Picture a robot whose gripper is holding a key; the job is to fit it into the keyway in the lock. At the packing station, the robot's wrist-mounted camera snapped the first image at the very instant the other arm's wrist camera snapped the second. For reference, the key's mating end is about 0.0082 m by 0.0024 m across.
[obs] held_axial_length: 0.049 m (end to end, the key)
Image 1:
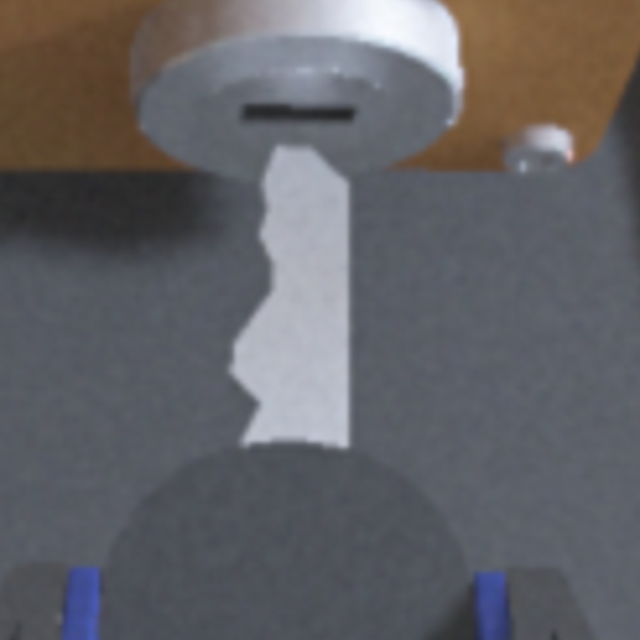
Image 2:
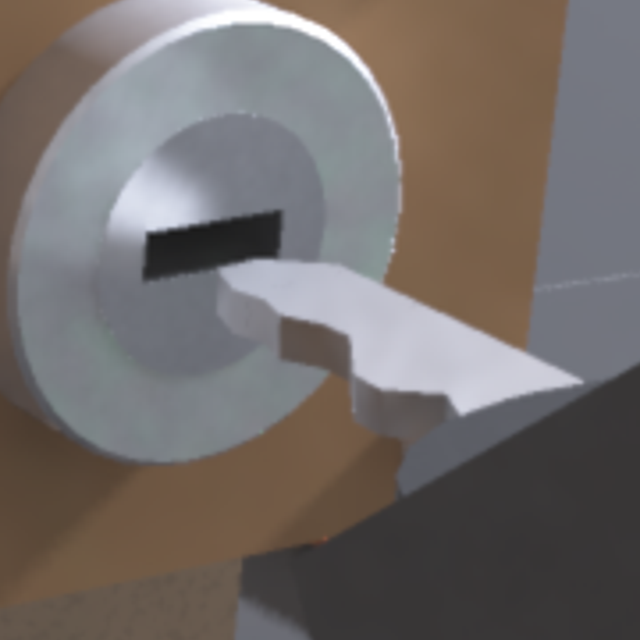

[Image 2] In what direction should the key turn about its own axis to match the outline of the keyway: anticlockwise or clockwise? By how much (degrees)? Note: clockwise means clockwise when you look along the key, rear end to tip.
Clockwise, 4 degrees
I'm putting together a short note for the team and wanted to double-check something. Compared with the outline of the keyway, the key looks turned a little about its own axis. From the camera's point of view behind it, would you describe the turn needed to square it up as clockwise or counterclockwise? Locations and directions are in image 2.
Clockwise
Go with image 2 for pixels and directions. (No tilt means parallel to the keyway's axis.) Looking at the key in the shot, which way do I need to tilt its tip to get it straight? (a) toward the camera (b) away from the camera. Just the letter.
a
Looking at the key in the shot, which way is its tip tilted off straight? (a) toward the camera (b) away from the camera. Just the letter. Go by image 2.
b
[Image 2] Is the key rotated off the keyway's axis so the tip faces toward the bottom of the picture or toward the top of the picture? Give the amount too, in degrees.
0 degrees
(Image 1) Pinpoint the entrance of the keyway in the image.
(298, 113)
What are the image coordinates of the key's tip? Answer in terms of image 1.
(292, 154)
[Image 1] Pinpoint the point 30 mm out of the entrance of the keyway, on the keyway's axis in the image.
(312, 498)
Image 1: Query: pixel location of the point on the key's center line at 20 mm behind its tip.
(289, 403)
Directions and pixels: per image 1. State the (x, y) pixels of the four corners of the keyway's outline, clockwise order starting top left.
(242, 104), (357, 105), (353, 122), (239, 121)
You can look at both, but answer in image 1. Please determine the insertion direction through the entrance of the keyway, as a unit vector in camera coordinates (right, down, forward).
[-0.04, -0.89, 0.46]
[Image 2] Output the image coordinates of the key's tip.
(236, 285)
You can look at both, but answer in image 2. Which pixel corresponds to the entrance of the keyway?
(212, 245)
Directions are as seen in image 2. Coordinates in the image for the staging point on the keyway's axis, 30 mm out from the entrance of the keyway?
(602, 443)
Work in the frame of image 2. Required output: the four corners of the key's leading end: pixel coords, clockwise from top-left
(216, 268), (257, 259), (257, 302), (216, 312)
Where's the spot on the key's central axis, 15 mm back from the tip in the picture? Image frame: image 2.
(411, 373)
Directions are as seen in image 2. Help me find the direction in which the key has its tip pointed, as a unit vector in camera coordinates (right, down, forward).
[-0.40, -0.34, 0.85]
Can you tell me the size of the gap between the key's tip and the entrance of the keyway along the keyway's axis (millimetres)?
3 mm
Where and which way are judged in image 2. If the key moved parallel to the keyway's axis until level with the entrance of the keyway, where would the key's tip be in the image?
(203, 268)
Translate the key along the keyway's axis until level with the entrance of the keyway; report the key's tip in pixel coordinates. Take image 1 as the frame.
(291, 120)
